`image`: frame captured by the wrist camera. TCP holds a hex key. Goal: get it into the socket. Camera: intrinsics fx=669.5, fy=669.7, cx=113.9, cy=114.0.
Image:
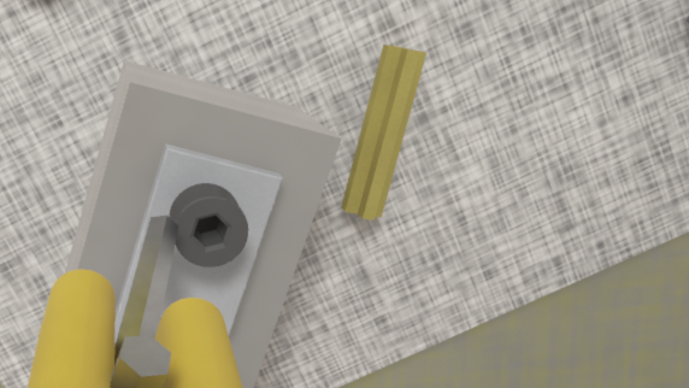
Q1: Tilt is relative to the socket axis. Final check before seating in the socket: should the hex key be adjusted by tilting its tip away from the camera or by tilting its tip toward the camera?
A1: It should be adjusted by tilting its tip 7° away from the camera.
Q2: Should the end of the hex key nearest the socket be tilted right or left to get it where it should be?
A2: left
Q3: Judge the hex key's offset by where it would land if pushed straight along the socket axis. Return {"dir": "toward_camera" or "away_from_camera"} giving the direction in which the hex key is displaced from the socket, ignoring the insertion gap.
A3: {"dir": "toward_camera"}
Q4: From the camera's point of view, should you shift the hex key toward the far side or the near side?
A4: The far side
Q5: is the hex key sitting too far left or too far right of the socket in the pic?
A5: too far left
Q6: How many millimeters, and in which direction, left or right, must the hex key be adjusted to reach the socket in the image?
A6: 11.4 mm, right
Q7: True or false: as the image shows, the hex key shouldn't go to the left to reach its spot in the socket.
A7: True
